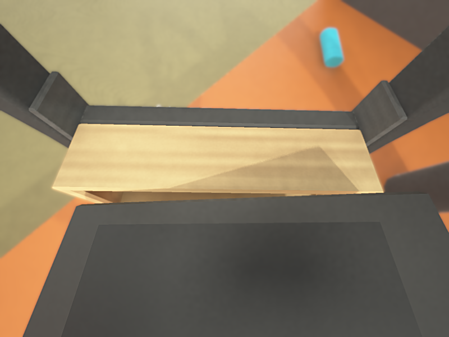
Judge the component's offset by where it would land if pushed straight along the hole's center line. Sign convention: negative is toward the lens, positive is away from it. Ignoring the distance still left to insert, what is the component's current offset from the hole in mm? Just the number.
-12

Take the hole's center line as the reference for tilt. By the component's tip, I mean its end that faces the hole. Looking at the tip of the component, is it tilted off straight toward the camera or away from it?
Away

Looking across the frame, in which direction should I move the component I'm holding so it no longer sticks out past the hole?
To the left.

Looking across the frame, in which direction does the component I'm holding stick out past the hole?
To the right.
